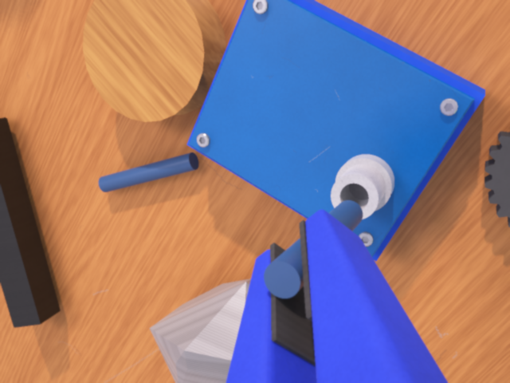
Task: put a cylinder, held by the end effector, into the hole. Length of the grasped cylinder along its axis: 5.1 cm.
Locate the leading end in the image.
[349, 213]
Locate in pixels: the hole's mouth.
[354, 197]
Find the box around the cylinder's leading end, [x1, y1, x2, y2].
[335, 200, 362, 227]
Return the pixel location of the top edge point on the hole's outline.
[355, 183]
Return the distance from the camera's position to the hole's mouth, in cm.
17.4 cm
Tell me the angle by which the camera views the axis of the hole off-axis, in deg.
20 degrees
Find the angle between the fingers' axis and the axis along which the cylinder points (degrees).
33 degrees
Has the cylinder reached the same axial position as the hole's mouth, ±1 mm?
no
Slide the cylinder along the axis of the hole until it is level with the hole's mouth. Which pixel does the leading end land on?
[363, 194]
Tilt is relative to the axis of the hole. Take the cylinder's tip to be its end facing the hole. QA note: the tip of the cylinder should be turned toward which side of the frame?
Left
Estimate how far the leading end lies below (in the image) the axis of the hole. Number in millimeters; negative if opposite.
-1.3
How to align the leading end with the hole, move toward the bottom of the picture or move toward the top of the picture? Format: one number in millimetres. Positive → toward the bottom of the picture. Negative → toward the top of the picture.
1.3
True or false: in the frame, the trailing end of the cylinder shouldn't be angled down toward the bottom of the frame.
False
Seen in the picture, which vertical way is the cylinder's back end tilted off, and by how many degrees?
Up, 3°
